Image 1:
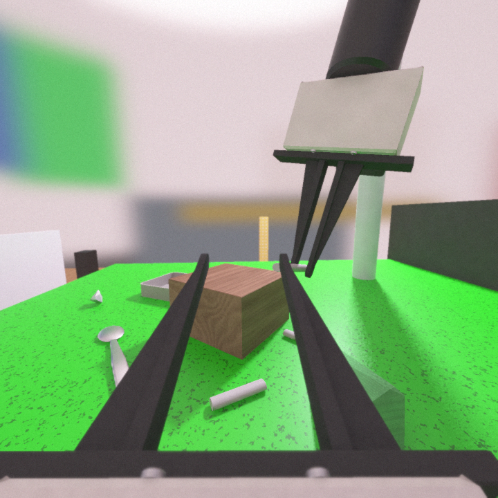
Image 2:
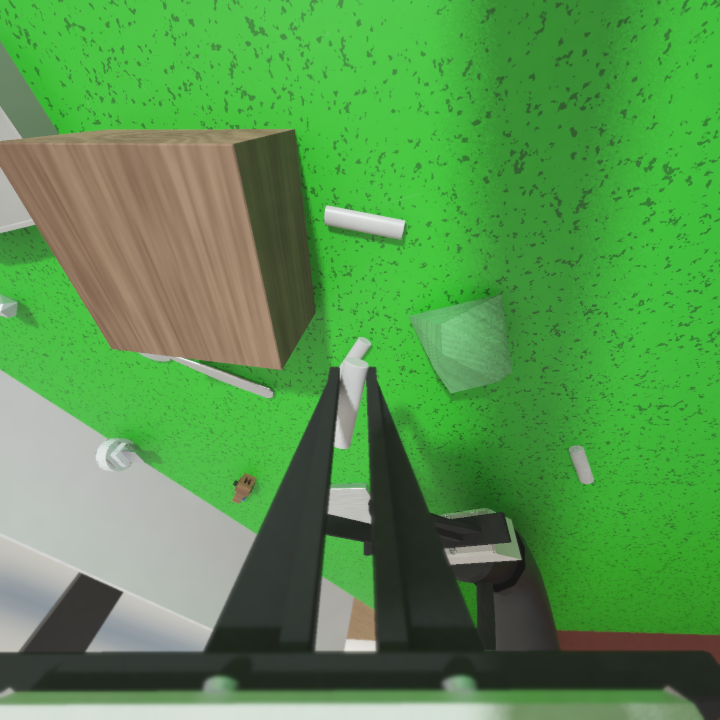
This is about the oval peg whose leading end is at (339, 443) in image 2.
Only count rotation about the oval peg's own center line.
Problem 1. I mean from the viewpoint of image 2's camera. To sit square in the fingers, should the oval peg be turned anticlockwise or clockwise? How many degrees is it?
16.3° anticlockwise
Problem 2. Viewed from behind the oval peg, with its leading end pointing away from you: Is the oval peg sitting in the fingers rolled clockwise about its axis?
yes
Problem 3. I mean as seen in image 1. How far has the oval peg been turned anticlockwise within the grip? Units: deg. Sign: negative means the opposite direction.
+16.3
